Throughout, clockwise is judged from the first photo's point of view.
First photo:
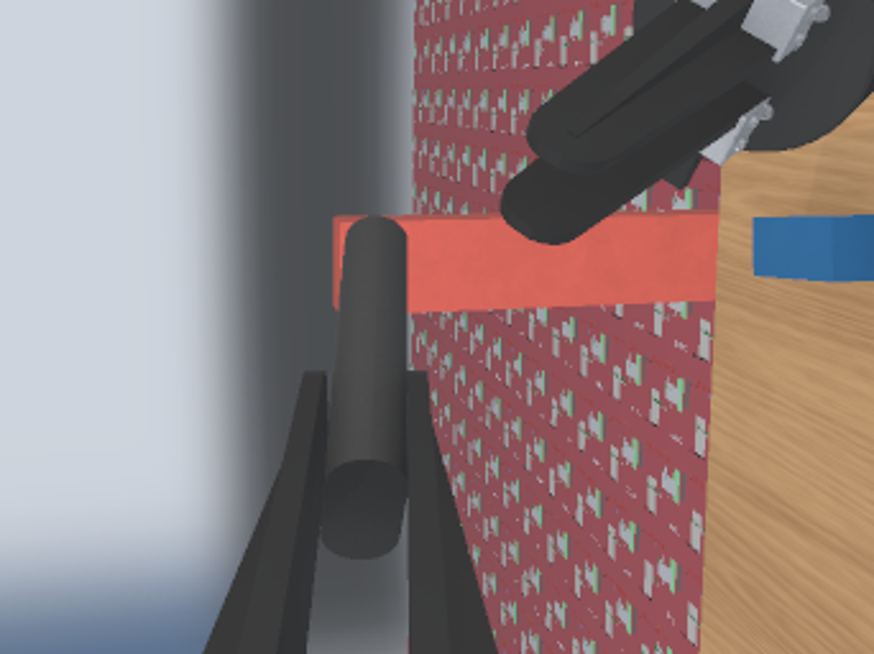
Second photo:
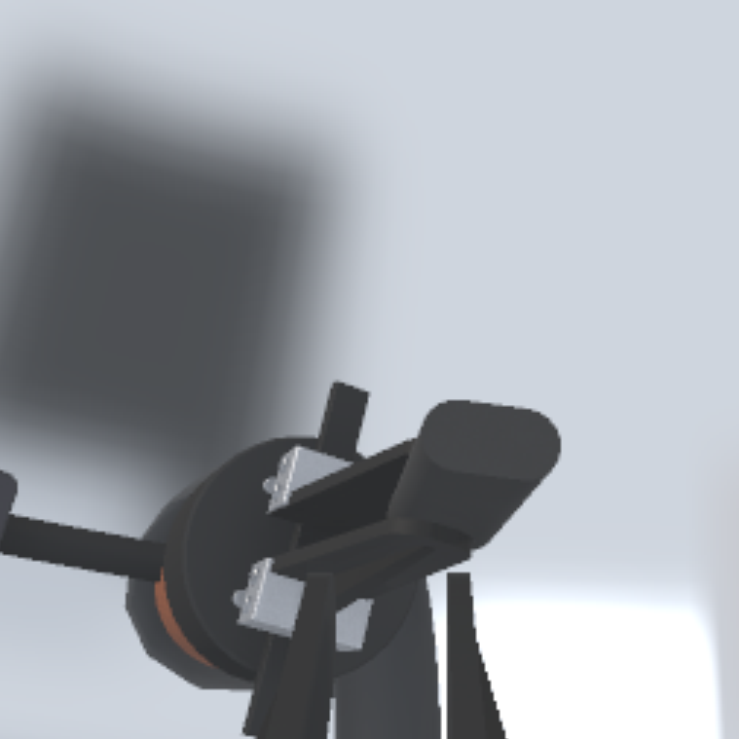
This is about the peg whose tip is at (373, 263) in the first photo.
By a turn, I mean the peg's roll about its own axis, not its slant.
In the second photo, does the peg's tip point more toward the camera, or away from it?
Toward

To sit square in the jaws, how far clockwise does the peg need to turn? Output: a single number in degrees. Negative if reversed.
-6
